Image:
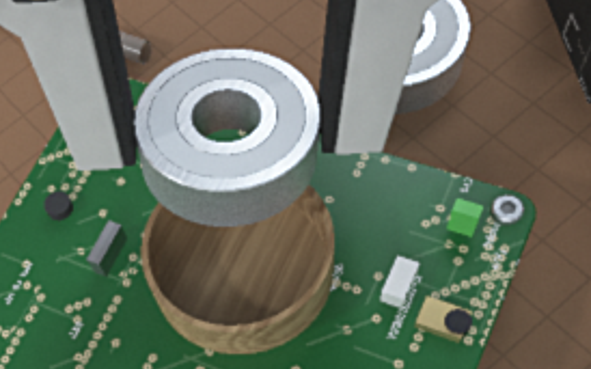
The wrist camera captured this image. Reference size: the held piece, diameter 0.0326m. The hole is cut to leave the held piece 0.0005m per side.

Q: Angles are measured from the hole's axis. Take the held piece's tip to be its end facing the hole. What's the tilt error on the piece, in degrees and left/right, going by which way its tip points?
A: 6° left
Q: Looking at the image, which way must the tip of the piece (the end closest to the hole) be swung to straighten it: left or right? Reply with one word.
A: right
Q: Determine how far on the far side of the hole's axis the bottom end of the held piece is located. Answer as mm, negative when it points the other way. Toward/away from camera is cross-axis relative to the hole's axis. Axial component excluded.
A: 15.4
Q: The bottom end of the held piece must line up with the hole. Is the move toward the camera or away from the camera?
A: Toward
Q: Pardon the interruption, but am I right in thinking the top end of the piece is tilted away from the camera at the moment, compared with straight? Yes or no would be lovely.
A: Yes
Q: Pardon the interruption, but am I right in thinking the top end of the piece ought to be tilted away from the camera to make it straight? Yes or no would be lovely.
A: No
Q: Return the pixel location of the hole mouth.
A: (235, 242)
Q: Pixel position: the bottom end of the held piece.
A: (228, 154)
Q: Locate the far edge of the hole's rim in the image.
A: (220, 168)
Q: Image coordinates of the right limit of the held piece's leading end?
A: (314, 140)
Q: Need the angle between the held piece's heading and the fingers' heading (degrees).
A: 0
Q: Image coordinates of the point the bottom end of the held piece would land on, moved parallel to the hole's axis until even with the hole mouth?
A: (231, 171)
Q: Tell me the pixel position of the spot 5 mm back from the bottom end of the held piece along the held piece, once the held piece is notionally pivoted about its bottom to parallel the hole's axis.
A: (224, 137)
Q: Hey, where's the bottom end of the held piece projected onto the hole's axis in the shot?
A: (232, 227)
